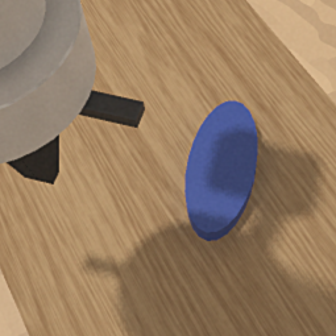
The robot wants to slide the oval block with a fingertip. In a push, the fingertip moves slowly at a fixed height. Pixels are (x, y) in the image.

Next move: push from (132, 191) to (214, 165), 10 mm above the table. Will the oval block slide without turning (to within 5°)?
Yes
